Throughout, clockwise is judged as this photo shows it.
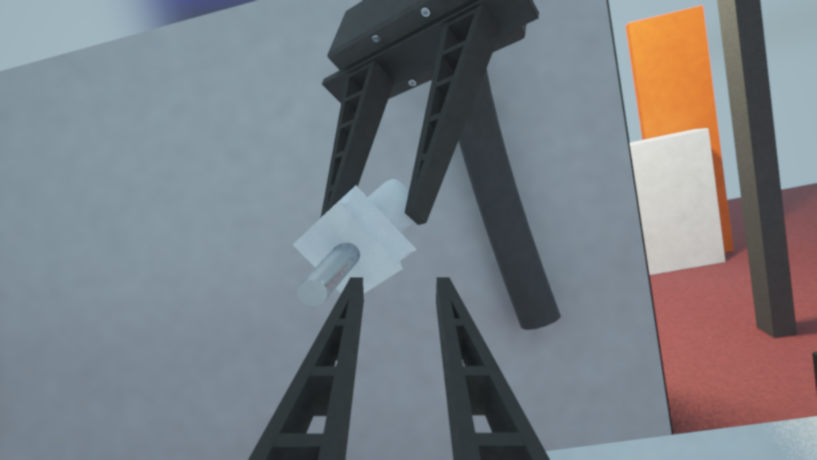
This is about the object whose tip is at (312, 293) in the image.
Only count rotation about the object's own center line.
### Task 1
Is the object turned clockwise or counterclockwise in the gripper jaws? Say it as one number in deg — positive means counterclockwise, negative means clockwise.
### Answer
18
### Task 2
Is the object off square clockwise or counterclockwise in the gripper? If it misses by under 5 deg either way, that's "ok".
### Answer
Counterclockwise
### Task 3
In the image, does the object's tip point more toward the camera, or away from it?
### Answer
Toward
